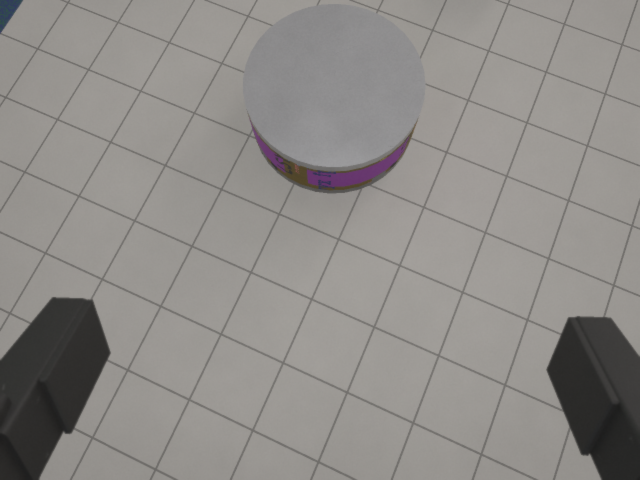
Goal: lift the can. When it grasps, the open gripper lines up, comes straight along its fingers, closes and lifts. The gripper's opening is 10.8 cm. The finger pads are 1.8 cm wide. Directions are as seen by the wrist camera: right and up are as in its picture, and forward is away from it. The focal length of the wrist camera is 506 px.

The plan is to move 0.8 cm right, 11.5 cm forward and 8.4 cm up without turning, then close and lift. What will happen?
It's held firmly, and lifts cleanly.

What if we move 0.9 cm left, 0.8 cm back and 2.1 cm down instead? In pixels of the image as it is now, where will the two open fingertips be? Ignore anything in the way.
(44, 428) and (530, 448)

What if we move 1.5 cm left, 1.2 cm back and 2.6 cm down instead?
(8, 454) and (511, 476)

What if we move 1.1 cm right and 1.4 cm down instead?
(149, 384) and (603, 402)

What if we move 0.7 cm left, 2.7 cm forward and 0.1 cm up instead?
(117, 309) and (487, 322)

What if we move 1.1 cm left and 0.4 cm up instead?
(55, 310) and (507, 327)

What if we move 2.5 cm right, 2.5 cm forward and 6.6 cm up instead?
(224, 84) and (601, 95)

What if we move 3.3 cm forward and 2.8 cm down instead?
(149, 398) and (505, 412)

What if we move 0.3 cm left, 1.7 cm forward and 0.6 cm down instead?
(118, 339) and (515, 354)
